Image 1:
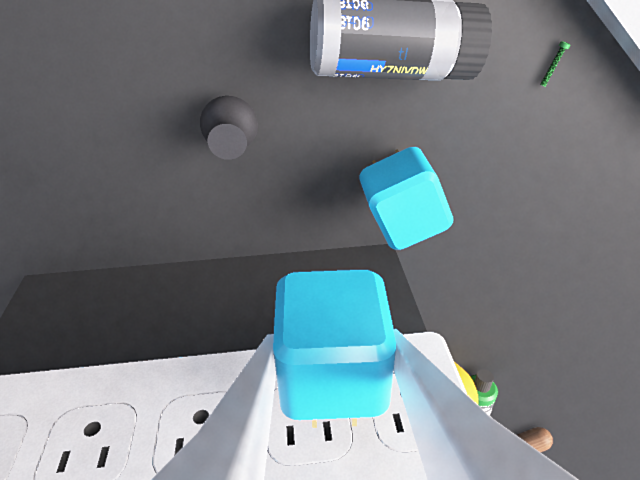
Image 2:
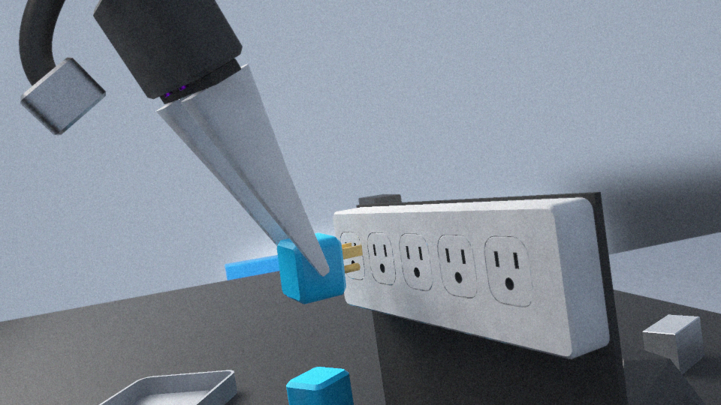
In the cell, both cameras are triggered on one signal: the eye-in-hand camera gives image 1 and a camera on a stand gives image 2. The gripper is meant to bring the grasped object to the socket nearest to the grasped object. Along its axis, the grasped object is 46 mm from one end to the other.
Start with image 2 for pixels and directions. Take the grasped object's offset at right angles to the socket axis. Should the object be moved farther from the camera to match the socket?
No

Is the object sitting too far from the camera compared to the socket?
Yes

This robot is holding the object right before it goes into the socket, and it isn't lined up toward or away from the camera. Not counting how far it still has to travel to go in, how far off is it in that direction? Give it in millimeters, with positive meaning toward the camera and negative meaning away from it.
-8.1 mm

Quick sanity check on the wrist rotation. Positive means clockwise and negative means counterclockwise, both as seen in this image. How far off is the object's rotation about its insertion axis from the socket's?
5°

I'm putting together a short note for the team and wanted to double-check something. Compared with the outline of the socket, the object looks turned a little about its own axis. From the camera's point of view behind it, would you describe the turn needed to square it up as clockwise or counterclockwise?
Counterclockwise

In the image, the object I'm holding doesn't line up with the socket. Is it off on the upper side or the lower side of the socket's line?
upper

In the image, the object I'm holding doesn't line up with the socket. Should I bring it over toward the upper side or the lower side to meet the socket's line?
lower
